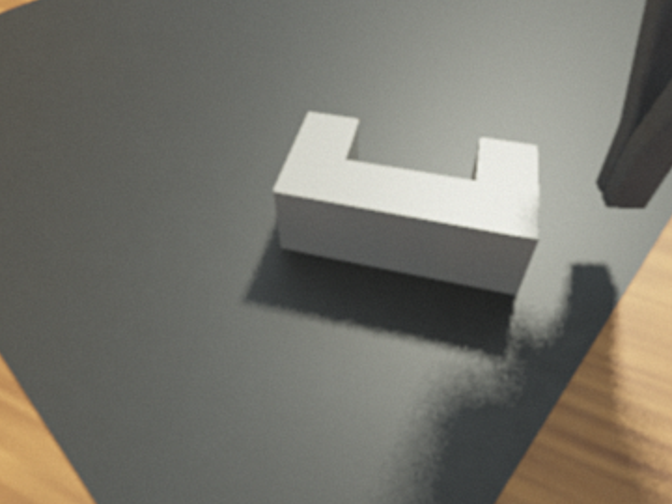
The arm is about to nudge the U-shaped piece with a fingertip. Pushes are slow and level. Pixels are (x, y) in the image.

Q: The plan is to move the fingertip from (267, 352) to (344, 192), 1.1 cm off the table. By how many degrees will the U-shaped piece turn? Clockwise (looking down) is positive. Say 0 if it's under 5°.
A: 31
